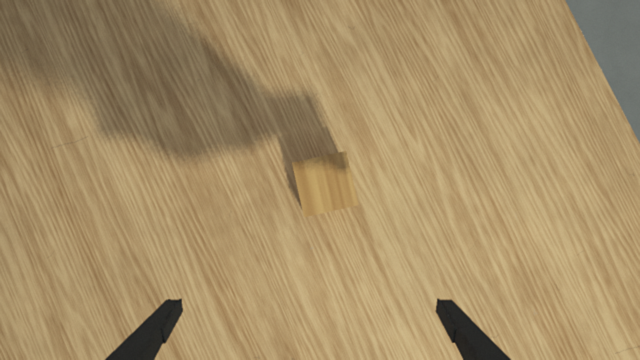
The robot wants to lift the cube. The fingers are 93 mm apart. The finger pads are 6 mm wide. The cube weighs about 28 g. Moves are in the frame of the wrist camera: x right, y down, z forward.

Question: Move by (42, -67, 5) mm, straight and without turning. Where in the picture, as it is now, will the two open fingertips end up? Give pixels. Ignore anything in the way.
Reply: (298, 124) and (540, 127)

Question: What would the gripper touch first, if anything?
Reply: Nothing

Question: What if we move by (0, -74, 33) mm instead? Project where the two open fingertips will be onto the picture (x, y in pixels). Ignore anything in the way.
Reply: (210, 116) and (413, 119)

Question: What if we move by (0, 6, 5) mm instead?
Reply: (187, 315) and (431, 315)
